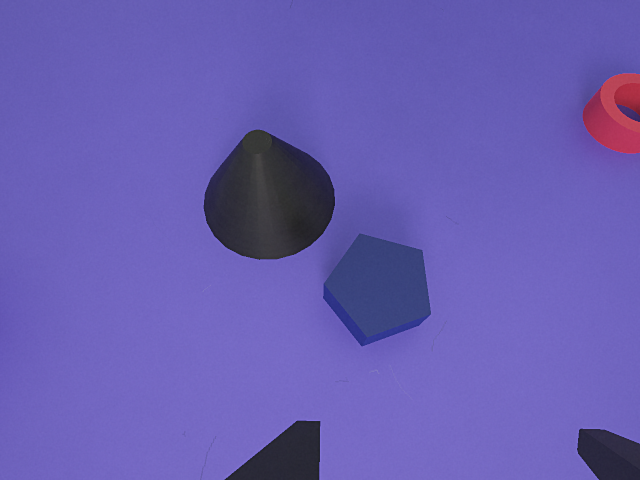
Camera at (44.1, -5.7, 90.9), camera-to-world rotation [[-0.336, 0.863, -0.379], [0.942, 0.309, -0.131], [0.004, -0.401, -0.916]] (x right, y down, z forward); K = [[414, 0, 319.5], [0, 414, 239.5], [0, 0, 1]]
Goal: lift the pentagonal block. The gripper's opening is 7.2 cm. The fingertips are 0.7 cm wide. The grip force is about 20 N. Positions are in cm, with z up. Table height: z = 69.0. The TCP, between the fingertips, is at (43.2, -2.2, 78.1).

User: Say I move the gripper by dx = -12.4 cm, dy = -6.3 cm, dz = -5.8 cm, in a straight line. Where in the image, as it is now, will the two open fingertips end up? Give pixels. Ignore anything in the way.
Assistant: (286, 148) and (419, 151)

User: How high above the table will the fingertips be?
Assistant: 3.3 cm

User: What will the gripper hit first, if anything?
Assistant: The plastic cone

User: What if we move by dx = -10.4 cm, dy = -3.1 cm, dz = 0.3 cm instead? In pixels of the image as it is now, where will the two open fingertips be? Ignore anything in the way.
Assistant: (335, 117) and (525, 121)

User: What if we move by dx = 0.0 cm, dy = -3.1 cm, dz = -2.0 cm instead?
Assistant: (233, 396) and (448, 402)
